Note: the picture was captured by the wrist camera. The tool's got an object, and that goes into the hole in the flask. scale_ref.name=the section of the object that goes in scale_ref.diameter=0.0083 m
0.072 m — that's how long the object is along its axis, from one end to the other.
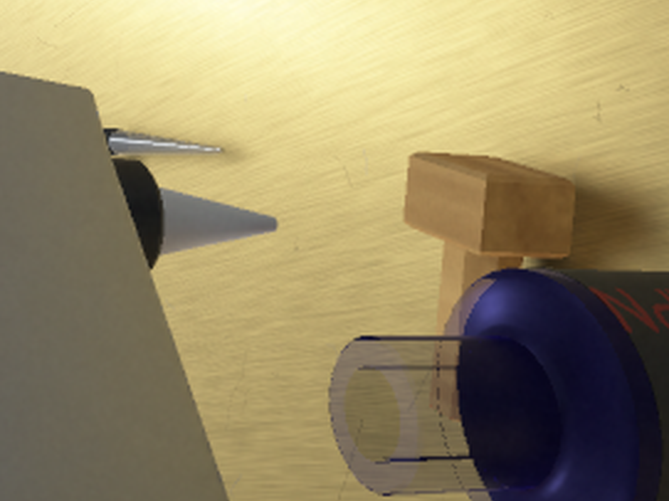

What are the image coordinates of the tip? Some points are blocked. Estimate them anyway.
(273, 224)

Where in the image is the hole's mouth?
(371, 413)

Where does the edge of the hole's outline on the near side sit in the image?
(400, 416)

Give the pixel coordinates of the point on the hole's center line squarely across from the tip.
(361, 414)

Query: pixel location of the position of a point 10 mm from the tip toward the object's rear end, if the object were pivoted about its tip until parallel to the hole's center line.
(200, 221)

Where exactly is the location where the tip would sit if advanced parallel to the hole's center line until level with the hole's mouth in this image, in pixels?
(283, 224)

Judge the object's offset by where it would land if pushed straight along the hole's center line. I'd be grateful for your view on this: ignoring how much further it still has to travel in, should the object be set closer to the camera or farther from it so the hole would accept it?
closer

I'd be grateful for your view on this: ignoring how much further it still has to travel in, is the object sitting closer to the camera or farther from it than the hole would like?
farther

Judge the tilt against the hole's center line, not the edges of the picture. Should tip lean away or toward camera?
away

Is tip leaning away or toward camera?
toward

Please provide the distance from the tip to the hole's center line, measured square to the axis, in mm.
23.5
